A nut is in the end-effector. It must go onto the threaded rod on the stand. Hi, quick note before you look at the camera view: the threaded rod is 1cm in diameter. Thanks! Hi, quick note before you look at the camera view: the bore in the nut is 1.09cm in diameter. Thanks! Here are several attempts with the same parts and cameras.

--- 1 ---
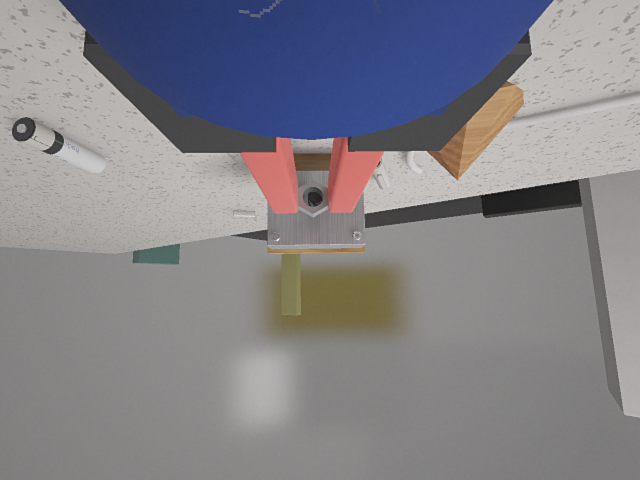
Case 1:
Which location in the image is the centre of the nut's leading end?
(312, 201)

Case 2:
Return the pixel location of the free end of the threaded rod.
(316, 194)

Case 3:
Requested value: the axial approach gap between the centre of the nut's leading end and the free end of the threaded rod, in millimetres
0.5 mm

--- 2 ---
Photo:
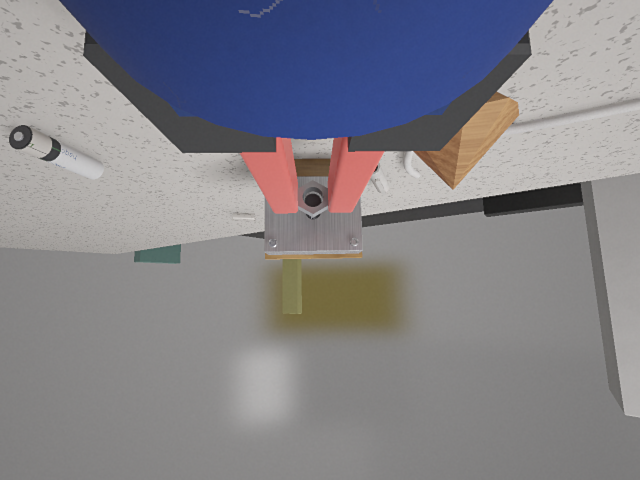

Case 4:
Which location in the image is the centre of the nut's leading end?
(313, 201)

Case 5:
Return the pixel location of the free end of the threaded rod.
(313, 201)

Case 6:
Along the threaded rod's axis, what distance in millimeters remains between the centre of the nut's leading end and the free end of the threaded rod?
Unclear when looking along the axis: probably 0 to 11 mm. A side view would settle it.
